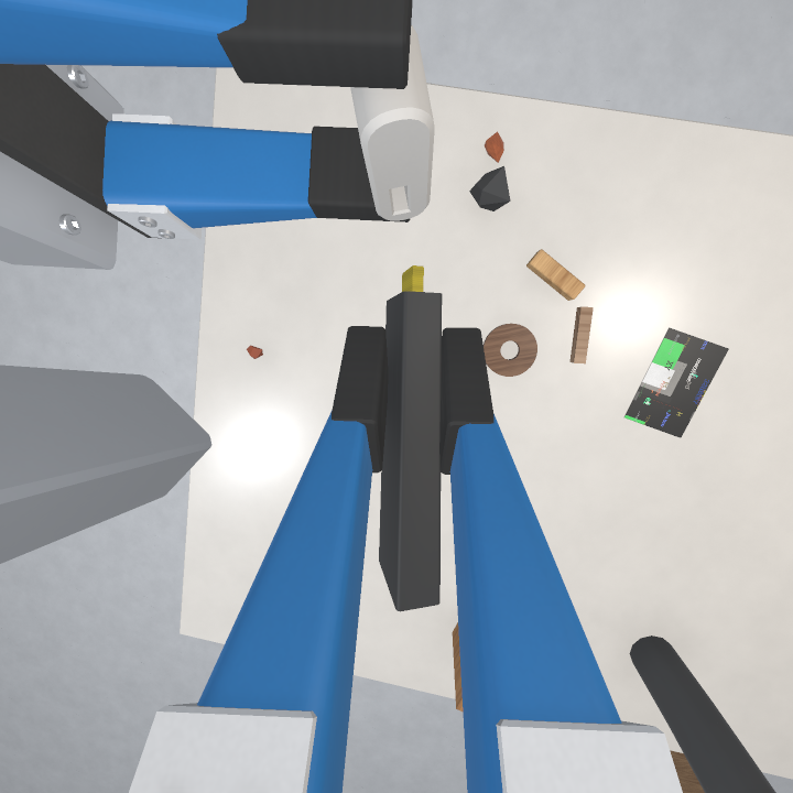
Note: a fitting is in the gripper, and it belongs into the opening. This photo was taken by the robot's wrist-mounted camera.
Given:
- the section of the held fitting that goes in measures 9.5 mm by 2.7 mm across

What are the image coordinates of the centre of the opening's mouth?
(400, 201)

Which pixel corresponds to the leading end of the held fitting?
(412, 269)

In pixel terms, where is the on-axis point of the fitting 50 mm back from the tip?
(408, 468)

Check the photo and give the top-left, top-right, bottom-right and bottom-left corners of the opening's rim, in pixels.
(391, 190), (407, 186), (408, 211), (394, 214)

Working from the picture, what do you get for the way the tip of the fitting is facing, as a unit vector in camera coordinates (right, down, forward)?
[0.02, -0.99, -0.13]

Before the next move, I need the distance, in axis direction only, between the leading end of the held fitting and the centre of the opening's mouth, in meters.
0.015 m

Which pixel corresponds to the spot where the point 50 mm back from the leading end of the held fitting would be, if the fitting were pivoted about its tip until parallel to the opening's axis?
(450, 471)

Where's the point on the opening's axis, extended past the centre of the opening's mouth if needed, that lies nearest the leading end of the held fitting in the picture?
(412, 264)

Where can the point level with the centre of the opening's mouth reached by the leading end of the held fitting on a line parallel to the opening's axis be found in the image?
(401, 209)

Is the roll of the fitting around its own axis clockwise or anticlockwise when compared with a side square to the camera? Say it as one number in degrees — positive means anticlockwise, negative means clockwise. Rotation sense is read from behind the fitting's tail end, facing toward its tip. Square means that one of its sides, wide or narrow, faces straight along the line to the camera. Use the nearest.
-16

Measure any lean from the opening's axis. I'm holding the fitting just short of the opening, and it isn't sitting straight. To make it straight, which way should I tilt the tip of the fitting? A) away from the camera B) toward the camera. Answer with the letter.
A

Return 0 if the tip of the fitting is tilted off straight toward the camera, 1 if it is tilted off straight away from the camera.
0

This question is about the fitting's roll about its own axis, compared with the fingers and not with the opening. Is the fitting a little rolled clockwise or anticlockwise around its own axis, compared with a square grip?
Clockwise

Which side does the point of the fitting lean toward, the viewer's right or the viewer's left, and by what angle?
The viewer's right, 12°

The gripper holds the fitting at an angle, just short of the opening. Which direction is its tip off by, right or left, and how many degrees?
Right, 12 degrees

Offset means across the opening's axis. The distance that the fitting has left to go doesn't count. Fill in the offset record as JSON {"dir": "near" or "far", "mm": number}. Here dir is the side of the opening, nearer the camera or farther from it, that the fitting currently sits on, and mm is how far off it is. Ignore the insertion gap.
{"dir": "far", "mm": 4}

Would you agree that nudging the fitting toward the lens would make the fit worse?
No

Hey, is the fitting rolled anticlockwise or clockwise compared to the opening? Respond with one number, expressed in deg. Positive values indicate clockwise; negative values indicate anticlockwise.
17
